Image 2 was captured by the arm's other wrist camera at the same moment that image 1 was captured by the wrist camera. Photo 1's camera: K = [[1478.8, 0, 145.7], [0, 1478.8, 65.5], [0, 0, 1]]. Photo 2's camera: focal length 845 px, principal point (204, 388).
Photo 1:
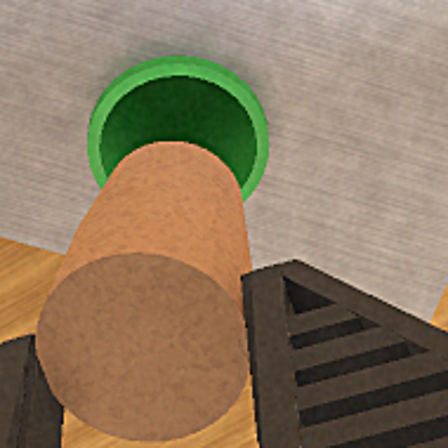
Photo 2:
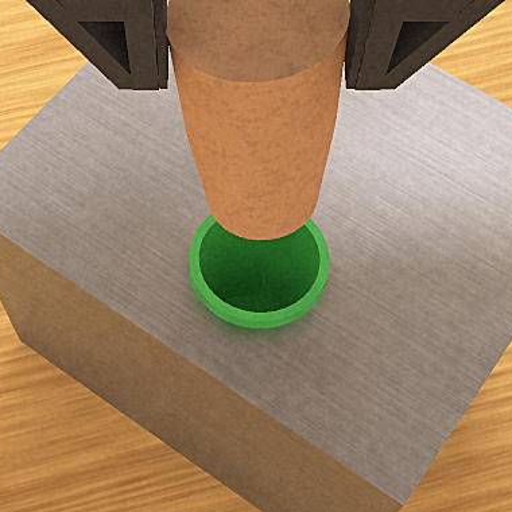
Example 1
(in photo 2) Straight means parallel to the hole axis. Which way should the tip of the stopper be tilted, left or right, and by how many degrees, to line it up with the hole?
Left, 5 degrees

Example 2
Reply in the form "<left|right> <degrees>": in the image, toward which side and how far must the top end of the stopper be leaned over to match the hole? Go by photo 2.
right 5

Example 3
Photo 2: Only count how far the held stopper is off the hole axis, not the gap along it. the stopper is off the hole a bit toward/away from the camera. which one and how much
away, 0.8 mm

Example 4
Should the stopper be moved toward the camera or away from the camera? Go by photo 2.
toward the camera

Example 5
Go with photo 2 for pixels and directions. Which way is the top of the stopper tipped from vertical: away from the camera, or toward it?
away

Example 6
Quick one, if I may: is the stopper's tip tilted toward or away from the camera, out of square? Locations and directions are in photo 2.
Toward

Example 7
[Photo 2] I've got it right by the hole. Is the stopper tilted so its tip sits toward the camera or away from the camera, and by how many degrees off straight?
Tip toward the camera, 4°
